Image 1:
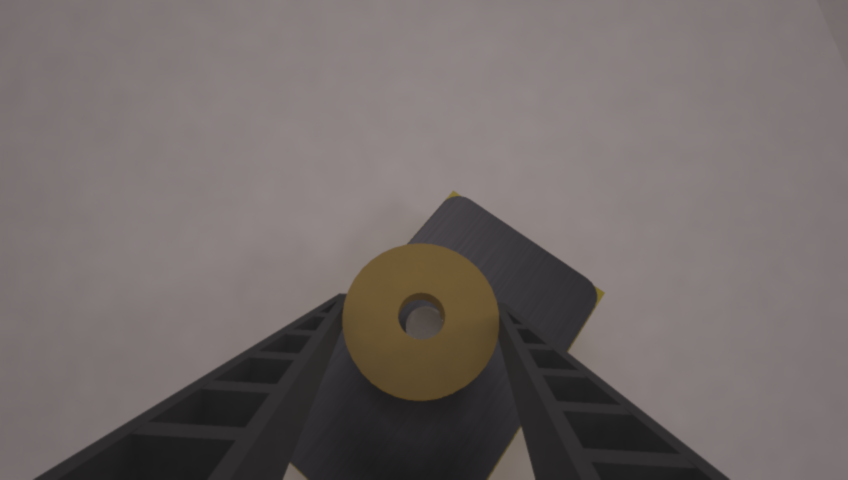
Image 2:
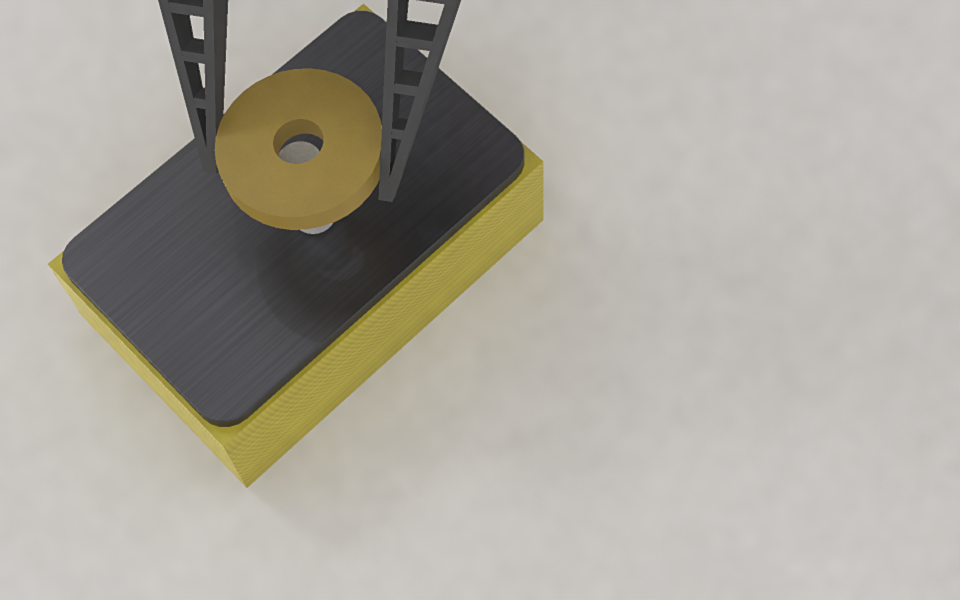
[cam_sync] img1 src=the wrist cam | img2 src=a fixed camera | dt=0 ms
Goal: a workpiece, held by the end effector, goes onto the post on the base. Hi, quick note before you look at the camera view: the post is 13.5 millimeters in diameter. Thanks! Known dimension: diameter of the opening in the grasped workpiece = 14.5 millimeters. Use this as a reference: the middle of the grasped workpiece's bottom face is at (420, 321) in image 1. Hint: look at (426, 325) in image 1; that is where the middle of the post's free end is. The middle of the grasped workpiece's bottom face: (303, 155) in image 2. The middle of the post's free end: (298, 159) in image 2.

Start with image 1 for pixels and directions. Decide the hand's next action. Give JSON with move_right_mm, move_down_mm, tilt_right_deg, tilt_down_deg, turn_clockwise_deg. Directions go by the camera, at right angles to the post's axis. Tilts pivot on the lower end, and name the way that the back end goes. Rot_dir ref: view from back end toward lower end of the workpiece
{"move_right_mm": 2.0, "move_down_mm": 0.3, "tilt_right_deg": -3, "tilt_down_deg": 0, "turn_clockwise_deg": 0}
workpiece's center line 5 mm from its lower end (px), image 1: (421, 318)
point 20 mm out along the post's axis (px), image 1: (427, 310)
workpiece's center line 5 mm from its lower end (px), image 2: (300, 147)
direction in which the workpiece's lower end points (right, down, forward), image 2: [0.08, 0.40, 0.91]
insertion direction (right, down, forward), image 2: [0.04, 0.40, 0.92]
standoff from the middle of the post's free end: 3.7 mm
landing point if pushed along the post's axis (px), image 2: (305, 161)
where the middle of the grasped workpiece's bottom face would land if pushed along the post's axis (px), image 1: (420, 324)
